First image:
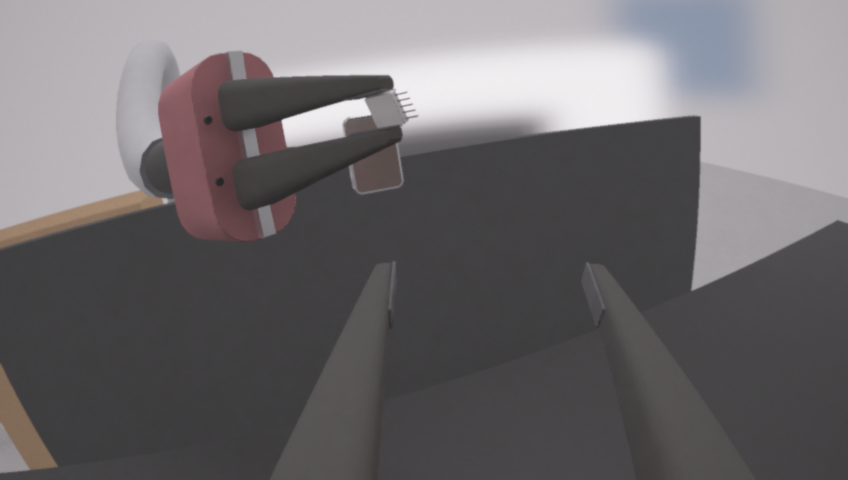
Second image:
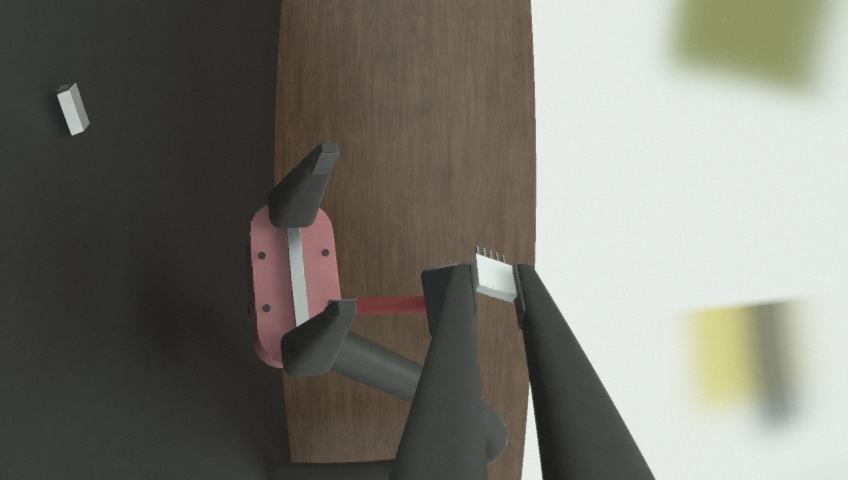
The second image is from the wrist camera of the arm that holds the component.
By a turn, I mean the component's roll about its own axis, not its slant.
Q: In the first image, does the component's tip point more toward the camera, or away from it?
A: Toward
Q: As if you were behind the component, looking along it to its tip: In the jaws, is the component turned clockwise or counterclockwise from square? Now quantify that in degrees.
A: 23° clockwise
